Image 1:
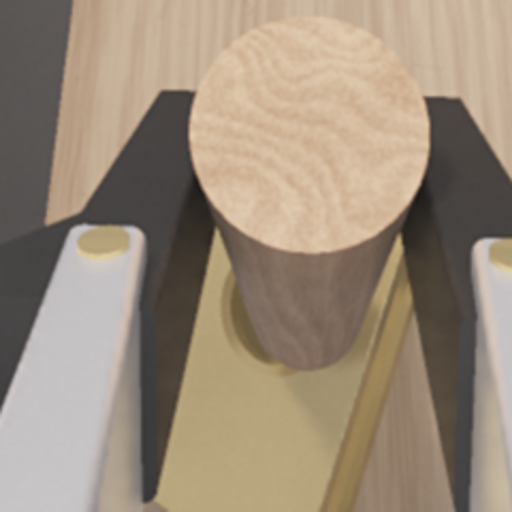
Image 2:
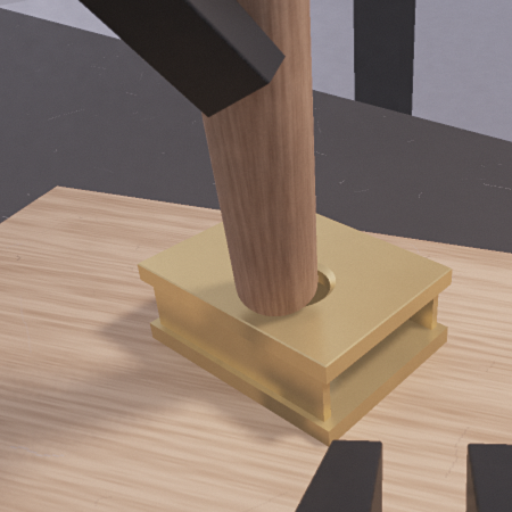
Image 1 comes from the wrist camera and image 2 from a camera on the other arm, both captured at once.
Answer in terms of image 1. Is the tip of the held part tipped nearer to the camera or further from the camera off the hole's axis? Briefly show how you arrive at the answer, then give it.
Tip at [306, 306]
50 mm back along its center line: [307, 261]
If it were straight, that would be at [208, 306]
The difference has a component of 90.1 px nearer to the camera
At about 5.42 px/mm, that's 90.1 / 5.42 = 16.6 mm
Its rear end leans asin(16.6 / 50) = 19° that way, so its tip points further from the camera
Answer: further
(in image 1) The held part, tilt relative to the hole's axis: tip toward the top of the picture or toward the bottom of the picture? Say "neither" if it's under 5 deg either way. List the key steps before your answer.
Tip at [306, 306]
50 mm back along its center line: [307, 261]
If it were straight, that would be at [208, 306]
The difference has a component of 45.8 px toward the top of the picture
At about 6.5 px/mm, that's 45.8 / 6.5 = 7.0 mm
Its rear end leans asin(7.0 / 50) = 8° that way, so its tip points toward the bottom of the picture
Answer: down
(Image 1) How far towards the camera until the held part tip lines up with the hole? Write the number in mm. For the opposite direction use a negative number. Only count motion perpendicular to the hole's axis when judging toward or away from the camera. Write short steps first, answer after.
Image 1: tip at [306, 306], hole at [276, 304]
Image 2: tip at [277, 281], hole at [290, 282]
Let g be the gap along the axis, d the offset away from image 1's camera, and s the offset downward in image 1
s ≈ 0.3 mm
In image 1 it looks -6.6 mm out along the axis: 0.36 g + 0.93 d = -6.6
In image 2 it looks 0.4 mm out along the axis: 0.83 g + 0.51 d + 0.22 s = 0.4
Solving: g = 6.2 mm, d = -9.5 mm
Answer: -9.5
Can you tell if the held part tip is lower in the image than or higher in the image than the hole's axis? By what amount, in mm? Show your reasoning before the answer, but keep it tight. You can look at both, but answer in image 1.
Tip at [306, 306], hole at [276, 304]
Gap along the axis ≈ 6.2 mm
Pushed straight in, it lands at [315, 307]
Its miss has a component of 1.7 px toward the bottom of the picture
Scale that way ≈ 4.91 px/mm
Offset = 1.7 / 4.91 = 0.3 mm
Answer: 0.3 mm lower
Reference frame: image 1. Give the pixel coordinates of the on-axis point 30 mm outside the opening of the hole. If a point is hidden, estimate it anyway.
[222, 304]
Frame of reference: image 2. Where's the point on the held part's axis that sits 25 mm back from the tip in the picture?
[271, 229]
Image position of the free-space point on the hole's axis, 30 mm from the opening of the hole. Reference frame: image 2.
[284, 197]
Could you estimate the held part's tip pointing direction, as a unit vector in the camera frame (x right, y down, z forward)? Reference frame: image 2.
[-0.07, 0.59, 0.81]
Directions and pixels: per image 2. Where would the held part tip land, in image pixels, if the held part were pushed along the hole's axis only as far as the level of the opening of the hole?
[278, 298]
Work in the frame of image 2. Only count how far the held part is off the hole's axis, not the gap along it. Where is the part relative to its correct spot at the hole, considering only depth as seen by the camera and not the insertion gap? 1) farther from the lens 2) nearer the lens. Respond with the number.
2
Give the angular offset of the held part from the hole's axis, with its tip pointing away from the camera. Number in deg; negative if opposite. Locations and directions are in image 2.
+21
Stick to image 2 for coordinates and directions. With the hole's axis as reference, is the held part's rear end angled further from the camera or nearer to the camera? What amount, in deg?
21 deg nearer
